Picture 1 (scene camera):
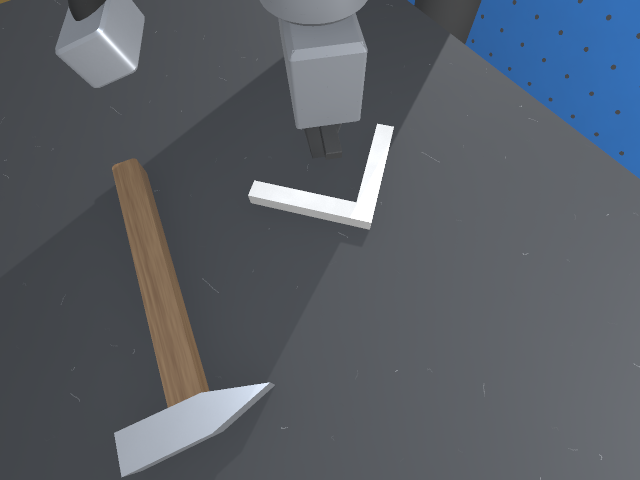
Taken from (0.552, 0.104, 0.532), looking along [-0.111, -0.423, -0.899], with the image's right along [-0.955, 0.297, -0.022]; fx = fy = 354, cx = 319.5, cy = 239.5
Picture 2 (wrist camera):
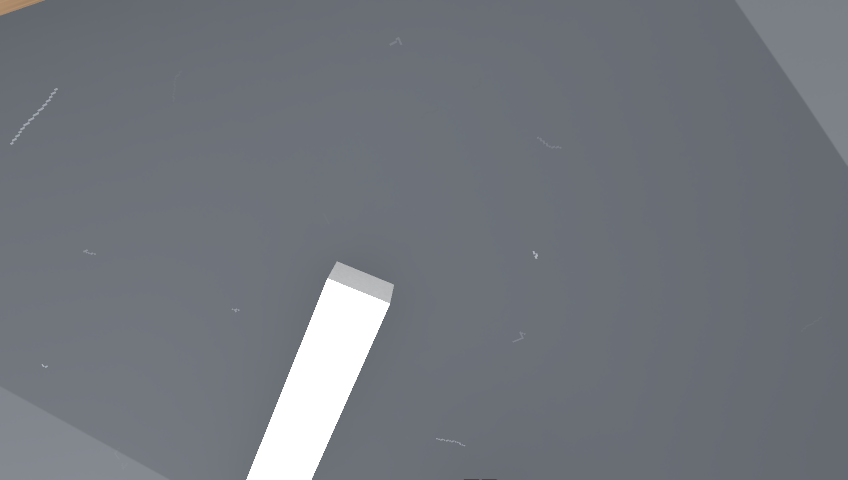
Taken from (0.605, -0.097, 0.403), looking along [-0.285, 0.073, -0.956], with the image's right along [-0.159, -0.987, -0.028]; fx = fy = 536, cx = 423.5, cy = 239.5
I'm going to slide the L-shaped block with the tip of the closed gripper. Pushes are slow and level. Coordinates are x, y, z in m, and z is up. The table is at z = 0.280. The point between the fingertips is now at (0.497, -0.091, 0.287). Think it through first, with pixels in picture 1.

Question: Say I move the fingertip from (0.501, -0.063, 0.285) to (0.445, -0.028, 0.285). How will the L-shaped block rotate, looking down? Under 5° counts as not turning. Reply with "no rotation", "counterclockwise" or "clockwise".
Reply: Center of mass: (341, 186)
Path: (325, 182) to (403, 198)
Looking along the push, its line passes 0.002 m left of the center of mass.
That leaves almost no lever to turn it.
Answer: no rotation
